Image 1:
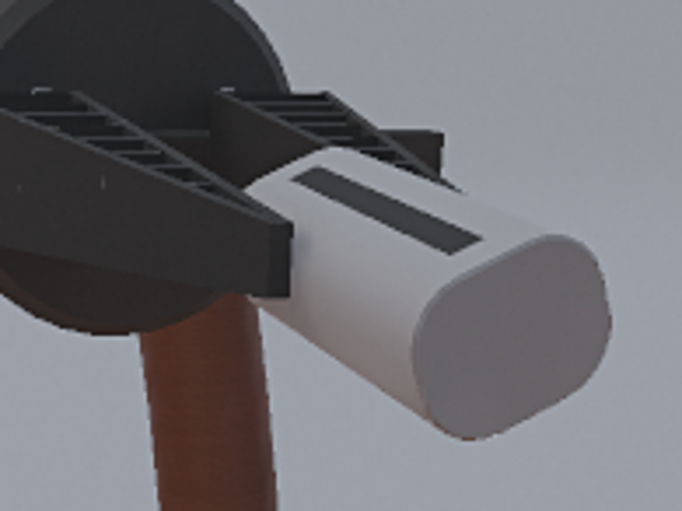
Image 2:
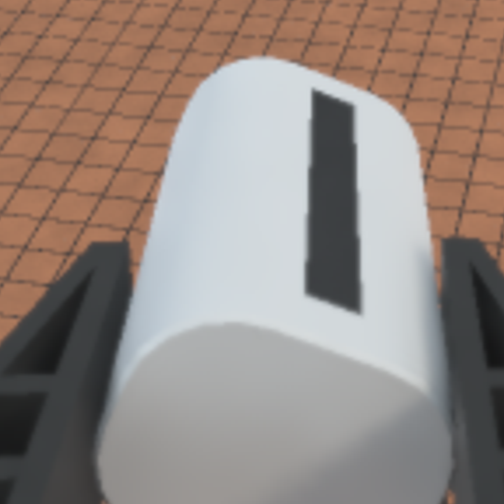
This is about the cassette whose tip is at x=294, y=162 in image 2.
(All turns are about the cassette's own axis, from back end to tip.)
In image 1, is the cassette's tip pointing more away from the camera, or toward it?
toward

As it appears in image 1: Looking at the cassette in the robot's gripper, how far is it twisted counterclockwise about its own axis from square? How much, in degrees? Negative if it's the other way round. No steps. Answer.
24
